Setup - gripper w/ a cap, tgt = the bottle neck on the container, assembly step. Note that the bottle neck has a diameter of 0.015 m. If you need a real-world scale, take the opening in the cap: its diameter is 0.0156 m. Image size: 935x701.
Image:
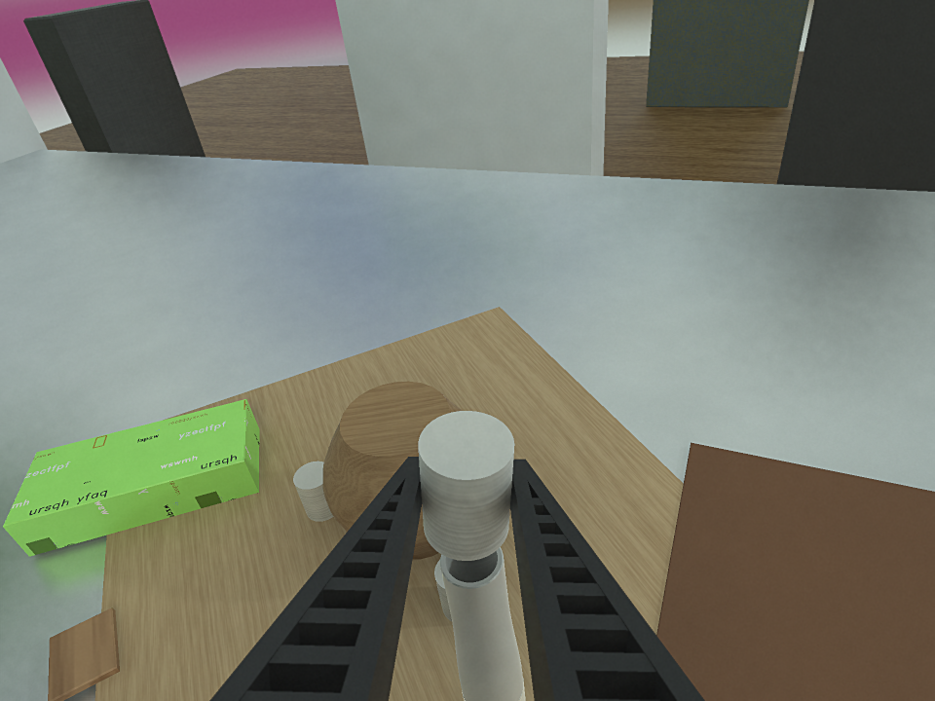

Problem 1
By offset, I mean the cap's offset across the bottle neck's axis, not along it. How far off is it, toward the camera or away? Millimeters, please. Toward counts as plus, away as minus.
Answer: -1.0 mm

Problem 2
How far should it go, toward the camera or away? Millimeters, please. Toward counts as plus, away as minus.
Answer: +1.0 mm

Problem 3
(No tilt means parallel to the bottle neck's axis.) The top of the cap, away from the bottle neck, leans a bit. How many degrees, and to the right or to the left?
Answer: 6.0° to the right

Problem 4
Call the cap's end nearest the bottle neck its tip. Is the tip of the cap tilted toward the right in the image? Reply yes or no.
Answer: no

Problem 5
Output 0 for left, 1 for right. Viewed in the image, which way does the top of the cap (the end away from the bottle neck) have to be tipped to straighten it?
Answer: 0
